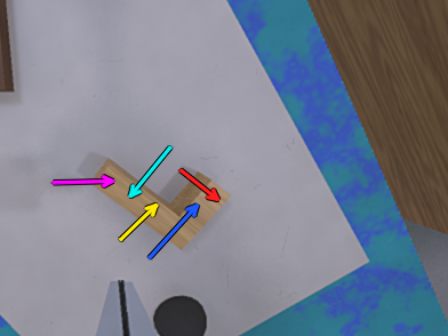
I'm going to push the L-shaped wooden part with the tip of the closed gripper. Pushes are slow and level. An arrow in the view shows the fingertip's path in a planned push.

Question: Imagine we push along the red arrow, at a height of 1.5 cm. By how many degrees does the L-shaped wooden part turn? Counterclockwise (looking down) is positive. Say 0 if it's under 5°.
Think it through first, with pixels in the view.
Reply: The push goes from (181, 170) to (217, 199).
In the view, it goes mostly right.
The center of mass is at (160, 201).
The push's line passes above the center of mass.
Pushing right, above the center of mass, turns it clockwise.
Answer: -33
